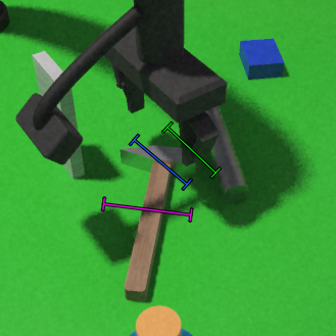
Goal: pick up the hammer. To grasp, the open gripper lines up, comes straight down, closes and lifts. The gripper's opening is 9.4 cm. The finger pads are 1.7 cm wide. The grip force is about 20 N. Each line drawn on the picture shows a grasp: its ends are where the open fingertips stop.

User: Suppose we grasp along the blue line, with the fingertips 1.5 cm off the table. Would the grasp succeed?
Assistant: Yes.
